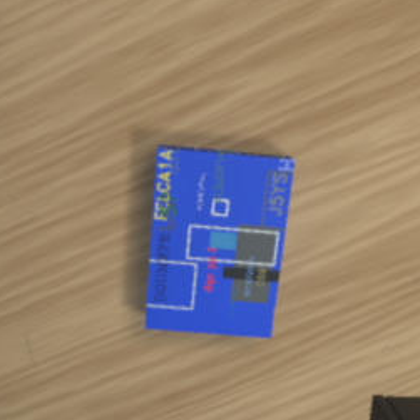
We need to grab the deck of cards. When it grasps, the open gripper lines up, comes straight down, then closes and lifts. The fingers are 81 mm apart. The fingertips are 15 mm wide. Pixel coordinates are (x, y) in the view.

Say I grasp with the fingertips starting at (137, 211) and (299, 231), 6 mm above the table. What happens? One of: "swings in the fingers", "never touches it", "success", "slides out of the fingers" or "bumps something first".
success
